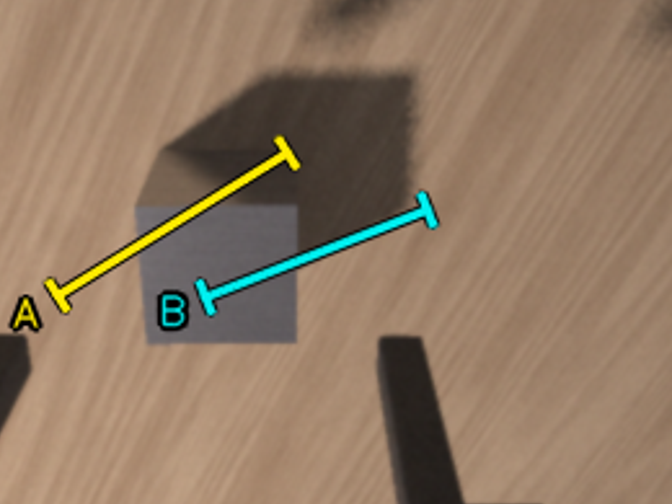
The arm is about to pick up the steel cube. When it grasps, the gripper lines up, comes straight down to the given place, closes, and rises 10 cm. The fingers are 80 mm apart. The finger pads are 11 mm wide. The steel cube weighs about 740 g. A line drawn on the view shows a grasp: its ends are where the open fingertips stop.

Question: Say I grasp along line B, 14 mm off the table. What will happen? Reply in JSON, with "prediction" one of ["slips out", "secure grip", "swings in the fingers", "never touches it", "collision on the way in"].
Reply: {"prediction": "collision on the way in"}
